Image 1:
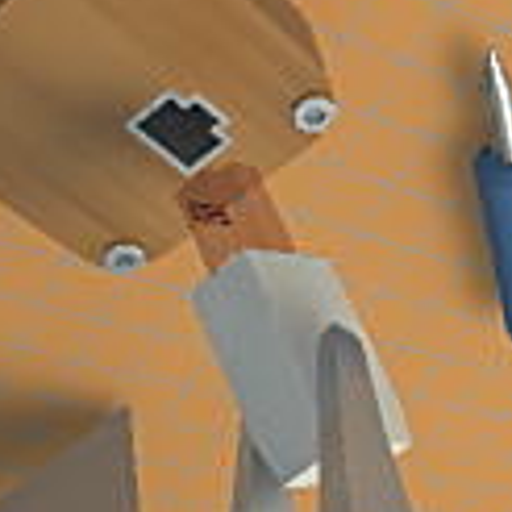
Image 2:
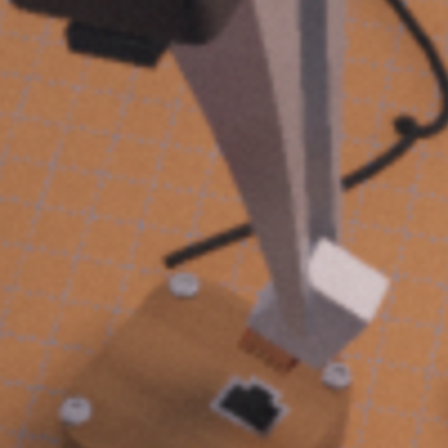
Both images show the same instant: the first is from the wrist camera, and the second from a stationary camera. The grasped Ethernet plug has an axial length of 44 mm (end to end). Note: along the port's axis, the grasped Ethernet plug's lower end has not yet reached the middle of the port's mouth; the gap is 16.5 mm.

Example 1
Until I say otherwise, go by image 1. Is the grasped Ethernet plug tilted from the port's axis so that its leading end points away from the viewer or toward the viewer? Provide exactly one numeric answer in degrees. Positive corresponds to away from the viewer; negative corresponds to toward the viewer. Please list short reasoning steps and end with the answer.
If it were straight, the grasped Ethernet plug would be seen about 41° from end-on
It's seen about 62° from end-on
Its tail end leans 62 - 41 = 21° away from the viewer, so its leading end points toward the viewer
Answer: -21
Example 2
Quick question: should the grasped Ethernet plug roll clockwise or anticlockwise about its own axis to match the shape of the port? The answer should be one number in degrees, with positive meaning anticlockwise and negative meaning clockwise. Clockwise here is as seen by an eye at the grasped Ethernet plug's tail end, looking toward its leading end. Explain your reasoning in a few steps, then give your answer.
Across its leading end, its midline runs from (198, 204) to (237, 167)
Matched to the port, that would run from (194, 203) to (241, 168)
So it's rolled about 11° anticlockwise
Answer: -11
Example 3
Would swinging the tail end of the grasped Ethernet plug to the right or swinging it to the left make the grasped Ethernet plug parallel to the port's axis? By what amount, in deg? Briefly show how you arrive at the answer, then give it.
Leading end at (217, 186)
30 mm back along its center line: (303, 369)
If it were straight, that would be at (249, 340)
The difference has a component of 50.0 px to the right
At about 7.83 px/mm, that's 50.0 / 7.83 = 6.4 mm
Its tail end leans asin(6.4 / 30) = 12° that way, so its leading end points to the left
Answer: left, 12°
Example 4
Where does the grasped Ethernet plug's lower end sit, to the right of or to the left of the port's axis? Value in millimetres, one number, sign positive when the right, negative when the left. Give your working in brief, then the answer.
Leading end at (217, 186), port at (179, 133)
Gap along the axis ≈ 16.5 mm
Pushed straight in, it lands at (203, 116)
Its miss has a component of 27.1 px to the right
Scale that way ≈ 6.61 px/mm
Offset = 27.1 / 6.61 = 4.1 mm
Answer: 4.1
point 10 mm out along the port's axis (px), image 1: (186, 175)
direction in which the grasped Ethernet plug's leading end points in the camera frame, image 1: [-0.41, -0.82, 0.40]
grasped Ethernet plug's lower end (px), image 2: (266, 349)
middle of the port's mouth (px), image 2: (249, 407)
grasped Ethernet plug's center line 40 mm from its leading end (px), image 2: (337, 286)
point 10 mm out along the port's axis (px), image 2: (251, 381)
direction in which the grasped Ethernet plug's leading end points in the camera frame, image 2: [-0.38, 0.48, 0.79]
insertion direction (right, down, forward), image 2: [-0.06, 0.71, 0.70]
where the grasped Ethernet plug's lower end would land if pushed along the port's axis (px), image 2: (263, 393)
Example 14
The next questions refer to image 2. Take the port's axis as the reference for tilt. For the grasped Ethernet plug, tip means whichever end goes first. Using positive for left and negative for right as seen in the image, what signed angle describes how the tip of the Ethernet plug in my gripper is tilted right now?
20°
